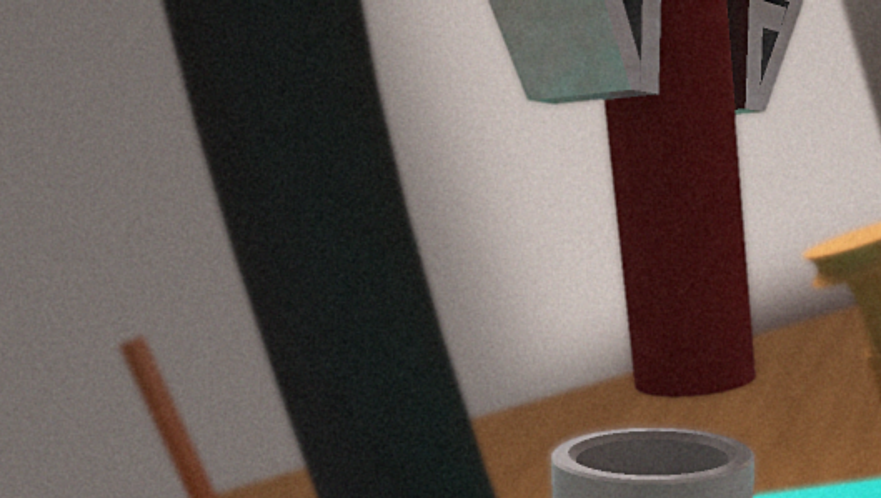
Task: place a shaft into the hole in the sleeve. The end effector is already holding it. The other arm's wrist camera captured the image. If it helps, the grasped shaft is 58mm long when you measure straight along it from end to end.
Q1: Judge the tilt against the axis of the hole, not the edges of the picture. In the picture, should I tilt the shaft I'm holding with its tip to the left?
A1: Yes
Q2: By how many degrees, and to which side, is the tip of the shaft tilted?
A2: 6° to the right
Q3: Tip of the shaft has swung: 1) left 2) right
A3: 2
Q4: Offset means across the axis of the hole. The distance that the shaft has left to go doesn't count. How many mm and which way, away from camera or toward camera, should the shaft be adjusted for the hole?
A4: 10.5 mm toward the camera.
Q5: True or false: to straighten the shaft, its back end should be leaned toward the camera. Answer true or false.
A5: false
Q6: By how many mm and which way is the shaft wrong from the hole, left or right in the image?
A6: 5.5 mm right
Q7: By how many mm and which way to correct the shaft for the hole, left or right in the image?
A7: 5.5 mm left
